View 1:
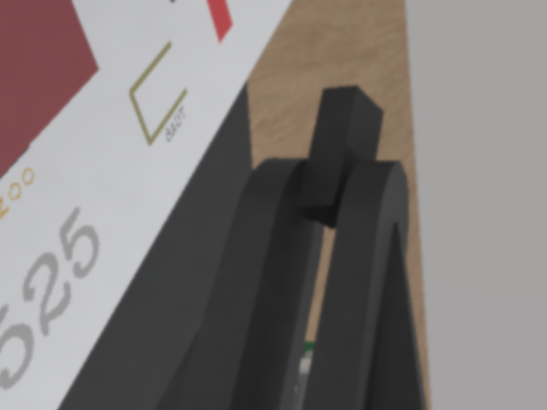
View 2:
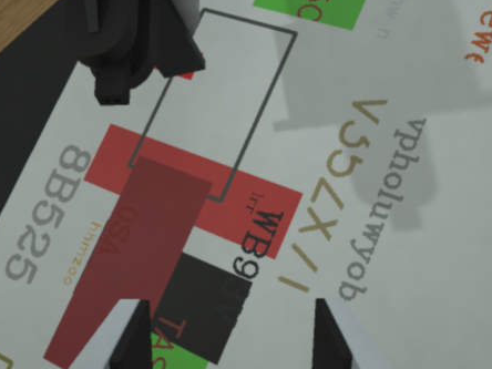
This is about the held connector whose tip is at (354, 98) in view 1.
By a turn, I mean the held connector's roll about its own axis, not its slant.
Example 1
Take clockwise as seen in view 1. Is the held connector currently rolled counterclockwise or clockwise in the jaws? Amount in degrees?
counterclockwise, 15 degrees
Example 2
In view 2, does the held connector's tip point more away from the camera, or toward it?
toward
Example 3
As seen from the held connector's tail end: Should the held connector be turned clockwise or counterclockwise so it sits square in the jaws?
clockwise
